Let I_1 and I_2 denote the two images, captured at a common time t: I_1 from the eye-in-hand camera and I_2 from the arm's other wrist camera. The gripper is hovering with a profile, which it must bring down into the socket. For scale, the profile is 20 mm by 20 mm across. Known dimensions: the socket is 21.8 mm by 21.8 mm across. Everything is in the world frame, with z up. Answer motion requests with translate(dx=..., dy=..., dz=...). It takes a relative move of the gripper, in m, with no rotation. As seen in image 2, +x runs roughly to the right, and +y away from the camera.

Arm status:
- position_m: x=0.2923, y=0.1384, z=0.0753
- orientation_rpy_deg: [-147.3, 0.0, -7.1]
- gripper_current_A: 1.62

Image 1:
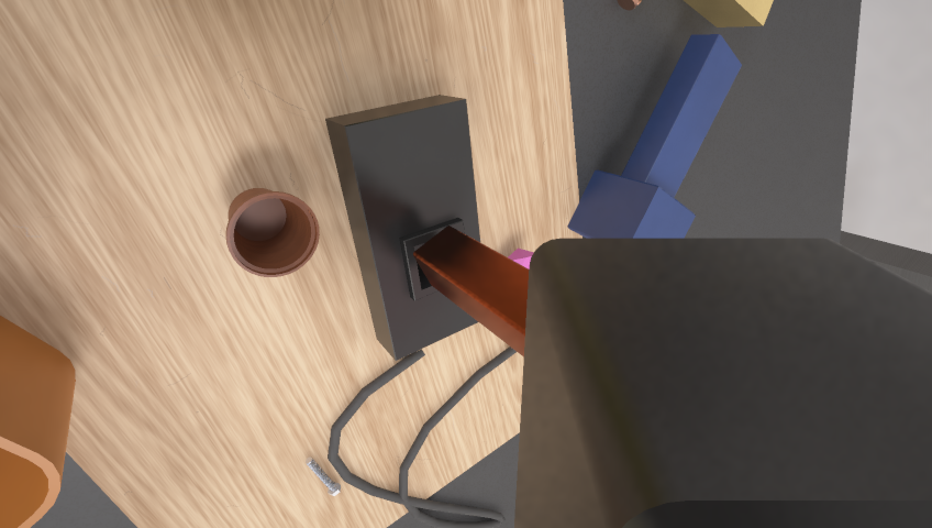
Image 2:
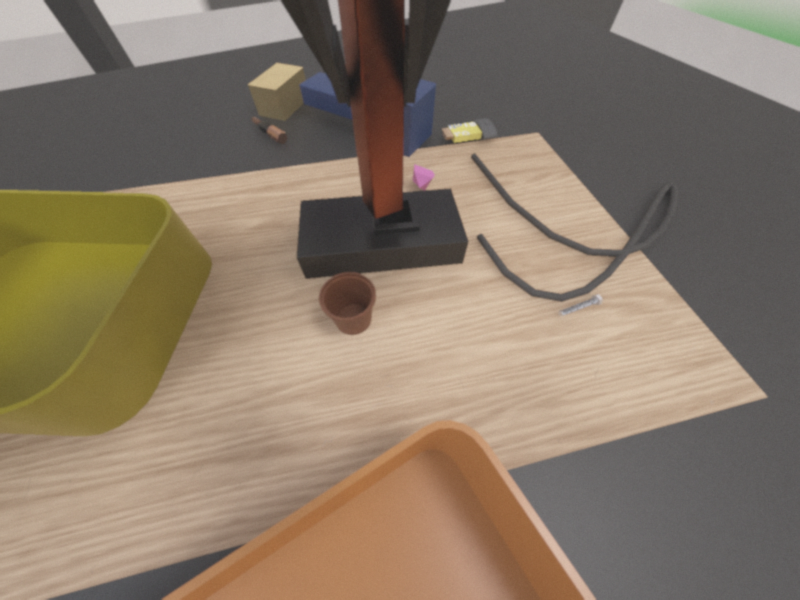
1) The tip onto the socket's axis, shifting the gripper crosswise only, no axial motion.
translate(dx=0.0079, dy=0.0043, dz=0.0000)
